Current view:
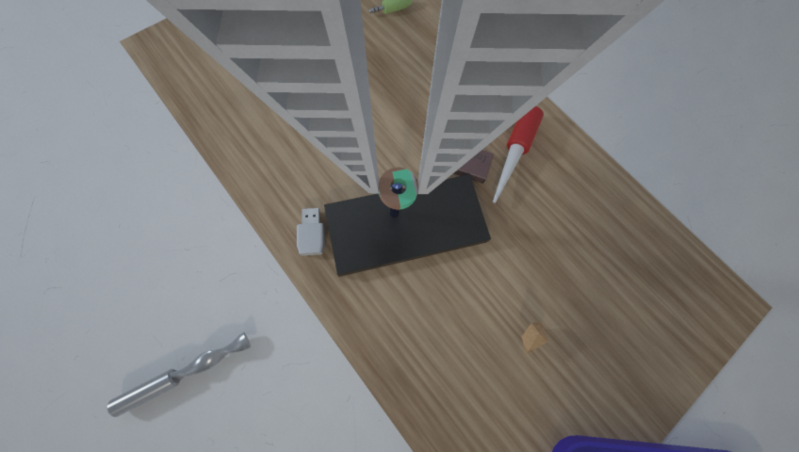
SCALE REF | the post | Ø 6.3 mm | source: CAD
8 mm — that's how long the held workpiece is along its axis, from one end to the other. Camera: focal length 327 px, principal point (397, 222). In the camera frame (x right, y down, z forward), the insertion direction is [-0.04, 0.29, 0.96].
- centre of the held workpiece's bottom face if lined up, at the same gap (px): (398, 170)

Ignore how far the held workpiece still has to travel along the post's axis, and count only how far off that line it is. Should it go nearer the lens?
No

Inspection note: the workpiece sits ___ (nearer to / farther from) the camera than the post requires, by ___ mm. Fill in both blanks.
Nearer to, 11 mm
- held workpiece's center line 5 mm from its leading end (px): (398, 187)
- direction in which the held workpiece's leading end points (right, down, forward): [-0.03, 0.19, 0.98]
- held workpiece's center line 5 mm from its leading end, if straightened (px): (398, 186)
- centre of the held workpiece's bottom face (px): (398, 190)
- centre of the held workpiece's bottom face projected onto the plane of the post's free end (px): (396, 201)
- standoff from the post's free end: 15 mm
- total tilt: 6°
